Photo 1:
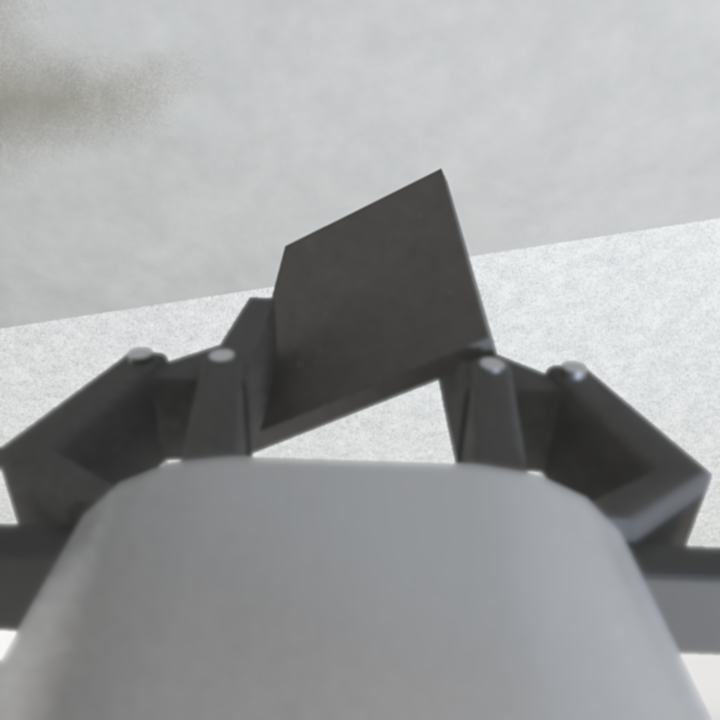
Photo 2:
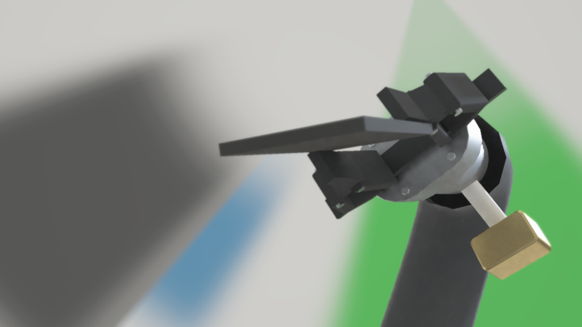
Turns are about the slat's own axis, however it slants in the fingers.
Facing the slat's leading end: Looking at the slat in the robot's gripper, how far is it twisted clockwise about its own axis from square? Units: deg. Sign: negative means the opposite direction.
29

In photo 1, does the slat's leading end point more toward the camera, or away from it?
Away

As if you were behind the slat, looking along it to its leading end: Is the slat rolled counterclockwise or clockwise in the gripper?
Counterclockwise

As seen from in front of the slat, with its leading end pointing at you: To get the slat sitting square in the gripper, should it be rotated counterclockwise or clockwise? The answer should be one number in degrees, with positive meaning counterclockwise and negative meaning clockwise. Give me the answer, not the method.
29
